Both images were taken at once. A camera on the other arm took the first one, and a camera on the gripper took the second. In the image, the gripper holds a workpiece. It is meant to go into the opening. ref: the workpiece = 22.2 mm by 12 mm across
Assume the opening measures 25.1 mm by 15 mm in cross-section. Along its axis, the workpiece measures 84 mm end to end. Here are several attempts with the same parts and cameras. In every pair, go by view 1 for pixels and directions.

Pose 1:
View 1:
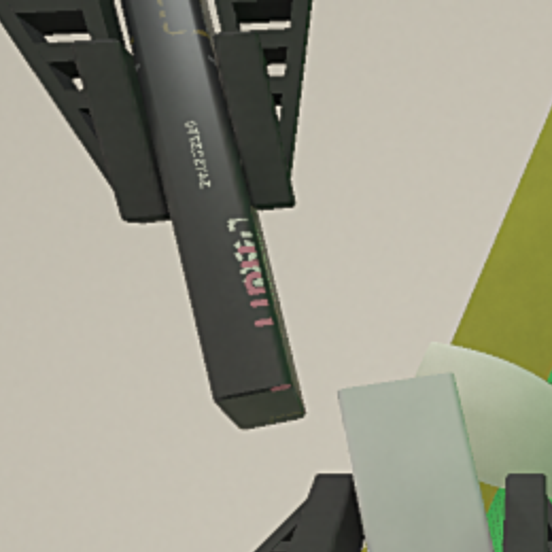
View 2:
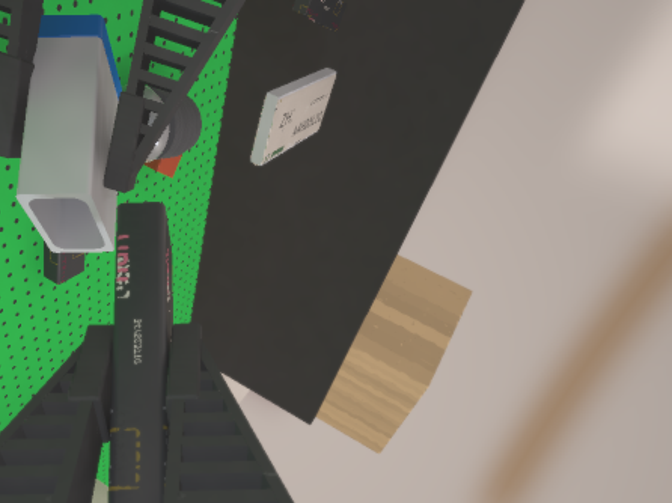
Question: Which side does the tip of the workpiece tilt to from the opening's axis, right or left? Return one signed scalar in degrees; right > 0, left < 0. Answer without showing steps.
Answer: 2

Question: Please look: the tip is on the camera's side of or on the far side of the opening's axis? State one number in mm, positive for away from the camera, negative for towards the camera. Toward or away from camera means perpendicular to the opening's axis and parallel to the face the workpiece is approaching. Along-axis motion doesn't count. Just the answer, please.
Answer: -2

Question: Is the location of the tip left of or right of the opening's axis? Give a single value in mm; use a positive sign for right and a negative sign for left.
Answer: -21

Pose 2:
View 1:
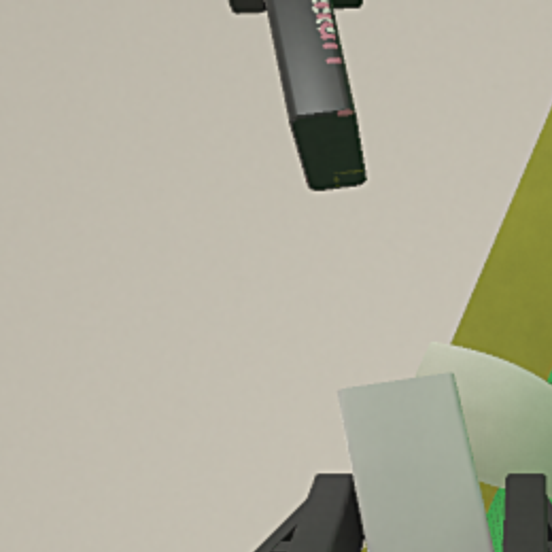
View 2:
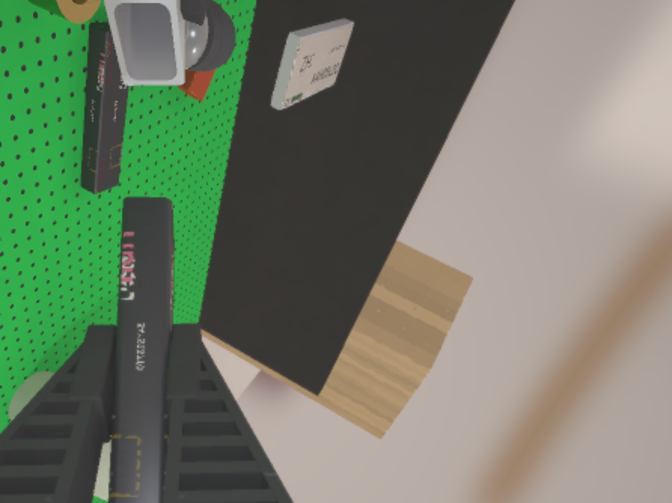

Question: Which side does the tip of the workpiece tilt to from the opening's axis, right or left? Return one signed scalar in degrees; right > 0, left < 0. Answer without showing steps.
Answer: 0

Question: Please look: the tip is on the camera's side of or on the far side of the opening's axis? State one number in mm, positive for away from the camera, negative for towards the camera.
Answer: 5

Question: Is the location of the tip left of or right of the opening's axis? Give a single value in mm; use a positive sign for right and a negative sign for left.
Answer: -2

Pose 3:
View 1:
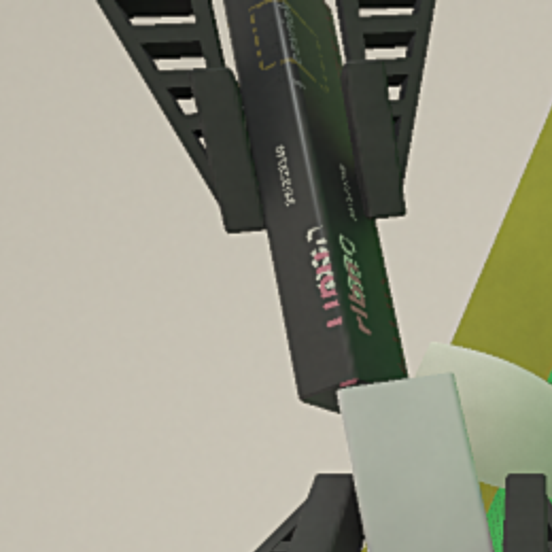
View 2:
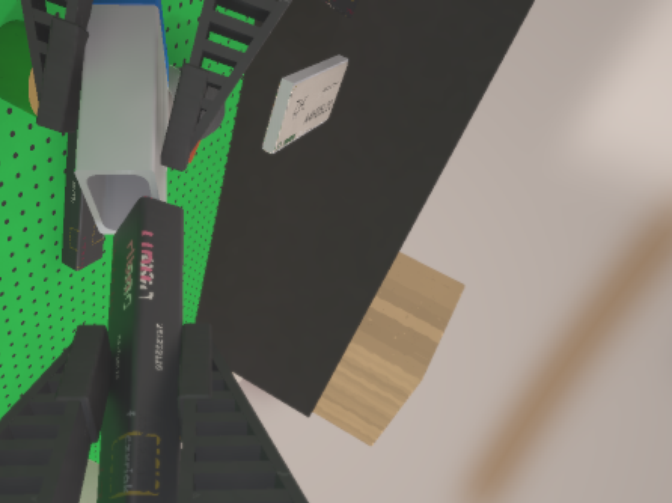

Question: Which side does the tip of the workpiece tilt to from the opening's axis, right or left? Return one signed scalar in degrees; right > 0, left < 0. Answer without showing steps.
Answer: 0

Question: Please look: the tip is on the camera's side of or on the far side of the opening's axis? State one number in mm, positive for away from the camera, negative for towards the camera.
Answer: 3

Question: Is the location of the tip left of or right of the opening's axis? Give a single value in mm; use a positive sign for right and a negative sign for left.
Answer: -6

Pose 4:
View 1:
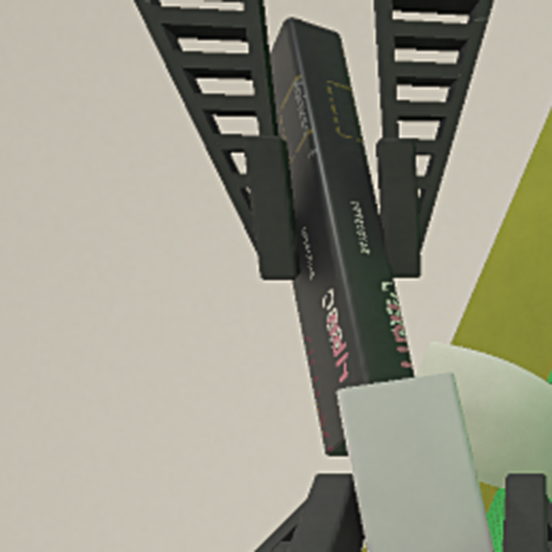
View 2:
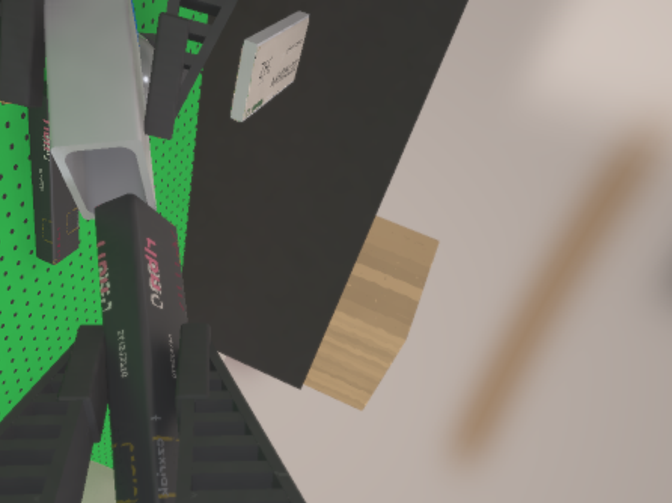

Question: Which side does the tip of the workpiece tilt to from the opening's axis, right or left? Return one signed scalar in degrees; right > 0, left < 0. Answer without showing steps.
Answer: 0

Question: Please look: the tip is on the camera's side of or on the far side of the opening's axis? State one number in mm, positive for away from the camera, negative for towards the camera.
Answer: 15

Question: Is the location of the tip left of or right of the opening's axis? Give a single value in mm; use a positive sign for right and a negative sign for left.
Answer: -5

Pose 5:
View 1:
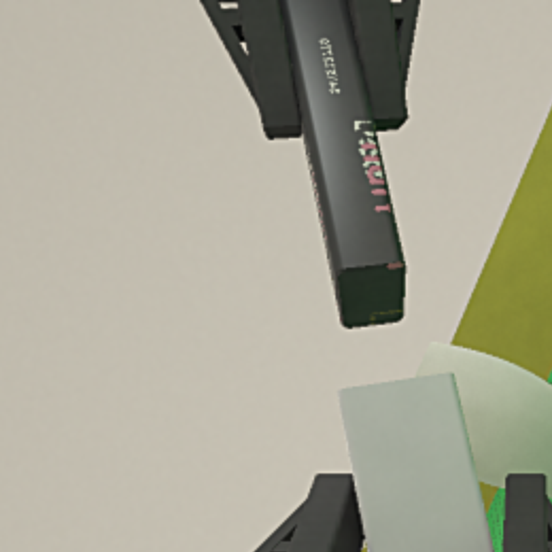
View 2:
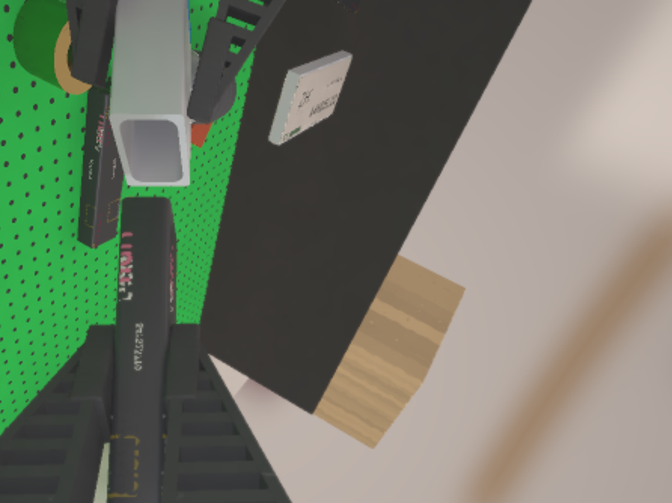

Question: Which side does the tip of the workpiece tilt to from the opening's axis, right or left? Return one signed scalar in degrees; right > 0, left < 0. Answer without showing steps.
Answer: 0

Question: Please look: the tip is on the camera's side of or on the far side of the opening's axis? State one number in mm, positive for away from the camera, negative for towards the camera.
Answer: 0

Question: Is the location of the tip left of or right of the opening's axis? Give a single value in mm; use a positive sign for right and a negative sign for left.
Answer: 0
